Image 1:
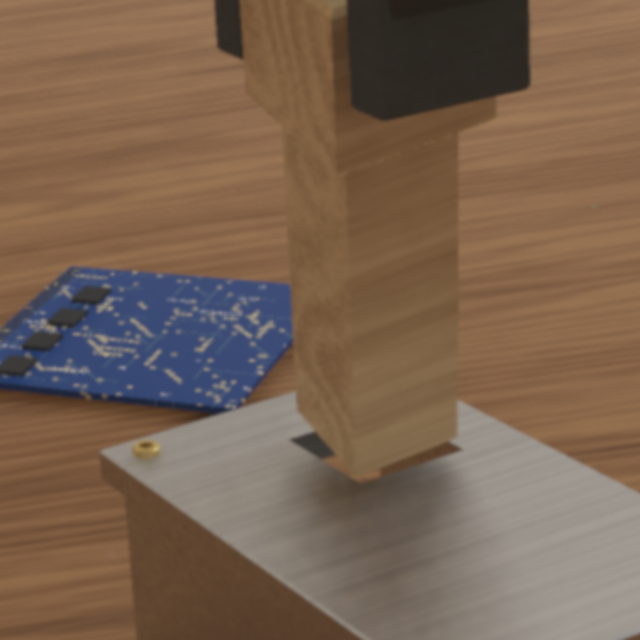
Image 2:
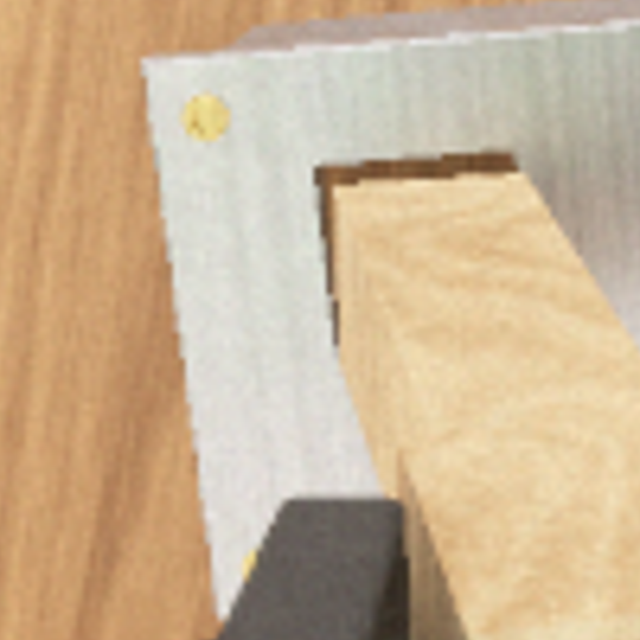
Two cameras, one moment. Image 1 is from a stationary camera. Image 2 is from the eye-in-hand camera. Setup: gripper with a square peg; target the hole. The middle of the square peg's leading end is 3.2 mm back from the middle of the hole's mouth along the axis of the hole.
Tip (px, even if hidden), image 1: x=376, y=427
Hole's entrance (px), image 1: x=374, y=444
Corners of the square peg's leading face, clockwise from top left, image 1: x=304, y=415, x=392, y=381, x=450, y=439, x=358, y=476
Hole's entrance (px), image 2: x=424, y=256
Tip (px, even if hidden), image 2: x=429, y=265
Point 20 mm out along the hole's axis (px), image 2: x=401, y=310
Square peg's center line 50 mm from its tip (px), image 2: x=548, y=517
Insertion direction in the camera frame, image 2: [0.00, -0.23, 0.97]
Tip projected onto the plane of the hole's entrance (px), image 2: x=433, y=257
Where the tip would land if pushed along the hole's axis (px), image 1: x=376, y=446
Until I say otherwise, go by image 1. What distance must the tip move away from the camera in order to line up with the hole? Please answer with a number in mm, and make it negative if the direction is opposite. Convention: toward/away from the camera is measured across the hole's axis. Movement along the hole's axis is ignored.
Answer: 0.7
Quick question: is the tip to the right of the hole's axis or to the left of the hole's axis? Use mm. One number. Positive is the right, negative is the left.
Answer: 0.3
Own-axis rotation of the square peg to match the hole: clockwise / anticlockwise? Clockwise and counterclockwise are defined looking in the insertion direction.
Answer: Anticlockwise
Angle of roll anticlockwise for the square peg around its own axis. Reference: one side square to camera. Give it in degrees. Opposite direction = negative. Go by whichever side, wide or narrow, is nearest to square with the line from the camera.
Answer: 31
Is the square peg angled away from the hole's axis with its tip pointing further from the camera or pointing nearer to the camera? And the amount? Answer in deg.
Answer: Further, 17°
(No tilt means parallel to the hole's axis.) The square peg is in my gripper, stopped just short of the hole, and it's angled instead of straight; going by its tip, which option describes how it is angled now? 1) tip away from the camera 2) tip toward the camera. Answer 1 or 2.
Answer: 1
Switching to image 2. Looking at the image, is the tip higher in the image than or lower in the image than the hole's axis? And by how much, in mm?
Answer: Lower, 0.1 mm
